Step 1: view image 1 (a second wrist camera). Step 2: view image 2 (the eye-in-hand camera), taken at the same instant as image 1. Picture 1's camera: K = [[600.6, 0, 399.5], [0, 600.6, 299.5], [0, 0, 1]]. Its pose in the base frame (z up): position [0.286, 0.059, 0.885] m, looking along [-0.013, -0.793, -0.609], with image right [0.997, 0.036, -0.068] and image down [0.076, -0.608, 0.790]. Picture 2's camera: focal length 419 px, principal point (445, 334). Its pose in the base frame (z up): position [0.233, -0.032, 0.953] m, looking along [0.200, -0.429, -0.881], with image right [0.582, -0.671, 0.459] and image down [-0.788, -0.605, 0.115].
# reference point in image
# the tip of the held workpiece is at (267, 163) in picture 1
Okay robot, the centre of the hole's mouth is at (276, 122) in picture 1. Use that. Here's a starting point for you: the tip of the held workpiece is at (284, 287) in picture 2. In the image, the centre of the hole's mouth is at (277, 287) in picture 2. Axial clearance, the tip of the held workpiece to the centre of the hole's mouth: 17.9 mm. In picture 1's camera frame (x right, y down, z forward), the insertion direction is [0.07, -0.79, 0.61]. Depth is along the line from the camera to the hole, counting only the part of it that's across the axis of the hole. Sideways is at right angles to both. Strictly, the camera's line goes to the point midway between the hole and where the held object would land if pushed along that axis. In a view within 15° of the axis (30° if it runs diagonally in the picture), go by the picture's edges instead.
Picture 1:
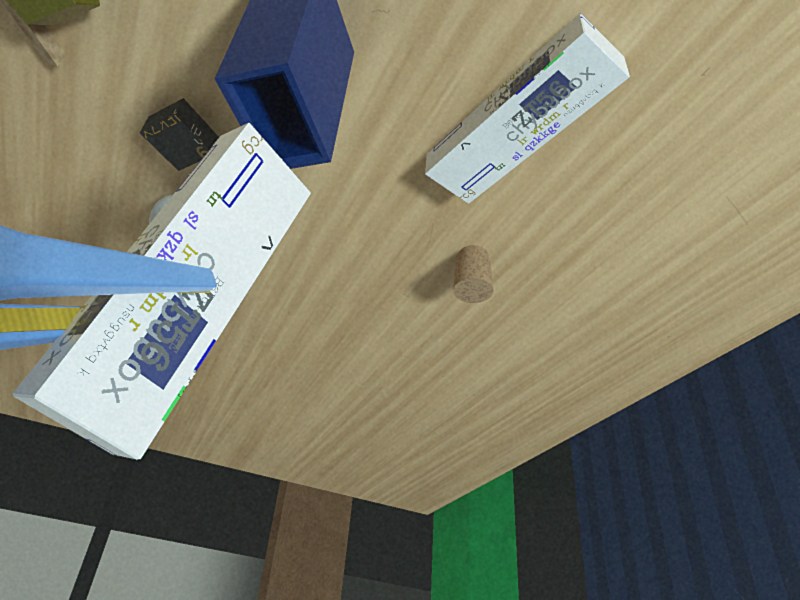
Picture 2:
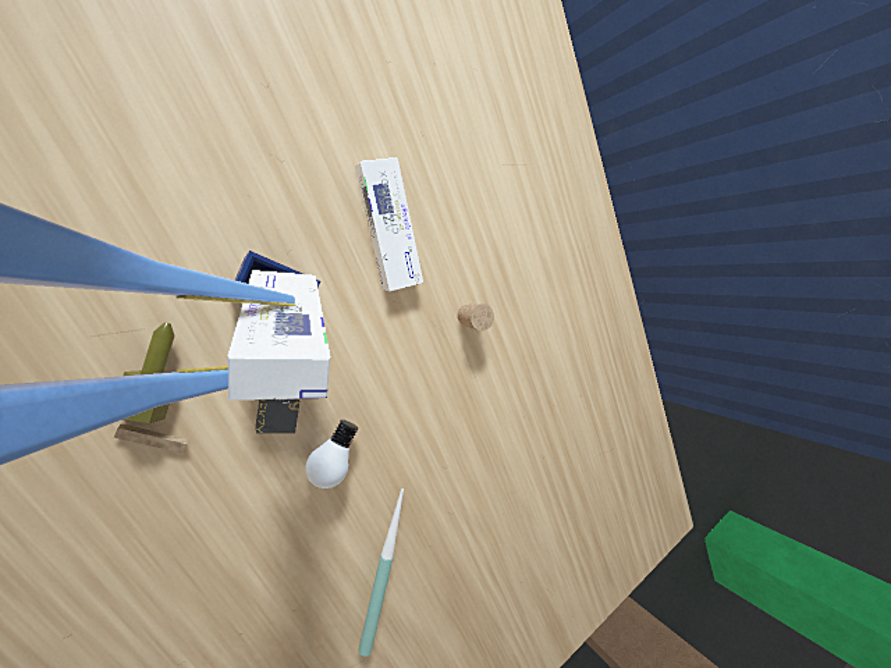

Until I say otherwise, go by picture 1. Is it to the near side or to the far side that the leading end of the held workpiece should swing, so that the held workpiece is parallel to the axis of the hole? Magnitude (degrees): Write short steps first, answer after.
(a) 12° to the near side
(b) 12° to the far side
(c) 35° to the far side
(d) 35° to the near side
If it were straight, the held workpiece would be seen about 43° from end-on
It's seen about 55° from end-on
Its rear end leans 55 - 43 = 12° to the far side, so its leading end points to the near side
=> b
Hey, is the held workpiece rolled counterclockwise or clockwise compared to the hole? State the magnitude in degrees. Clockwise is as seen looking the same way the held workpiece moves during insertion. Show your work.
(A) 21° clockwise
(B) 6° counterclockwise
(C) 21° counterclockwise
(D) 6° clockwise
Across its leading end, its midline runs from (236, 129) to (295, 195)
Matched to the hole, that would run from (247, 127) to (284, 196)
So it's rolled about 21° counterclockwise
=> C
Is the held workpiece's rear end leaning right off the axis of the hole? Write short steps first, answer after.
Leading end at (267, 163)
50 mm back along its center line: (164, 306)
If it were straight, that would be at (222, 309)
The difference has a component of 57.3 px left
At about 4.6 px/mm, that's 57.3 / 4.6 = 12.5 mm
Its rear end leans asin(12.5 / 50) = 14° that way, so its leading end points right
=> No
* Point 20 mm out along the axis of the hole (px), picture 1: (261, 167)
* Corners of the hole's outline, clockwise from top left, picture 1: (230, 86), (281, 76), (317, 155), (271, 163)
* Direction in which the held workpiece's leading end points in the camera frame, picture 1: [0.37, -0.78, 0.51]
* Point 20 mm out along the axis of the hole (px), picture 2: (282, 288)
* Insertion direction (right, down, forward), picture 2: [-0.46, -0.12, 0.88]
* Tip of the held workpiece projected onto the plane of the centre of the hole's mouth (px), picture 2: (279, 286)
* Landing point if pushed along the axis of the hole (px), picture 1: (279, 124)
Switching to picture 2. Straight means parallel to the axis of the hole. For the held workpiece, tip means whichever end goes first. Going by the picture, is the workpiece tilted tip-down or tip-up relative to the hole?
tip-up
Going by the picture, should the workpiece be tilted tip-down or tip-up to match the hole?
tip-down
